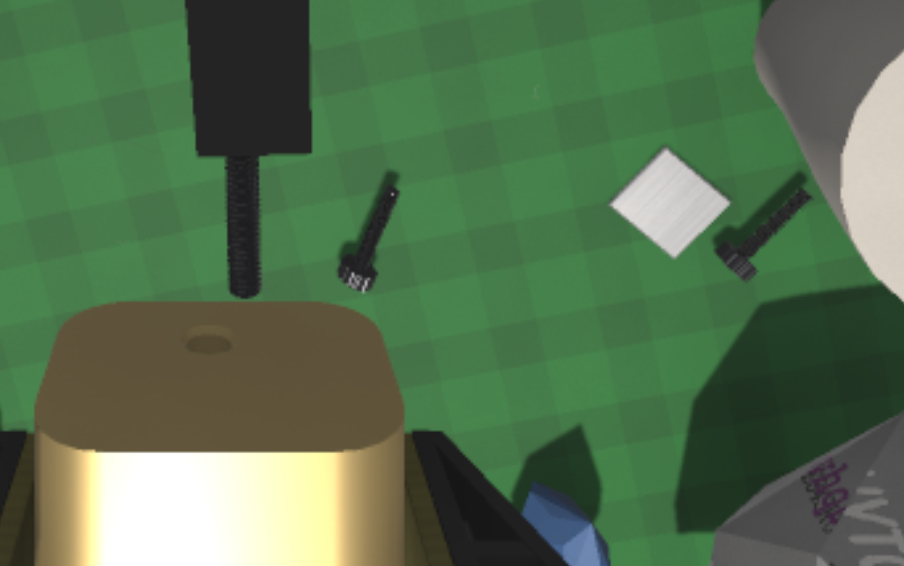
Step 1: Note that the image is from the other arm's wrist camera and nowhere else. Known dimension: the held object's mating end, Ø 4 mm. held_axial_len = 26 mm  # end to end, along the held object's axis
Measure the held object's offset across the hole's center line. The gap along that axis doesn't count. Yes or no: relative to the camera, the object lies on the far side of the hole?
No
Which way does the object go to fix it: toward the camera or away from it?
Away from the camera, 2 mm.
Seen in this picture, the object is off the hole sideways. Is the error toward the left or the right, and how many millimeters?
Toward the right, 4 mm
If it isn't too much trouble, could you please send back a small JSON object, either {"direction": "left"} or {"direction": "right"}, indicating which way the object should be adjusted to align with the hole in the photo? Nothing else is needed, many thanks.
{"direction": "left"}
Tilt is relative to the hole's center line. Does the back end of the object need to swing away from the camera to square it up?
Yes
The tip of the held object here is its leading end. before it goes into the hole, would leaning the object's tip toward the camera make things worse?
no
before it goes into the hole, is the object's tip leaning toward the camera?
no
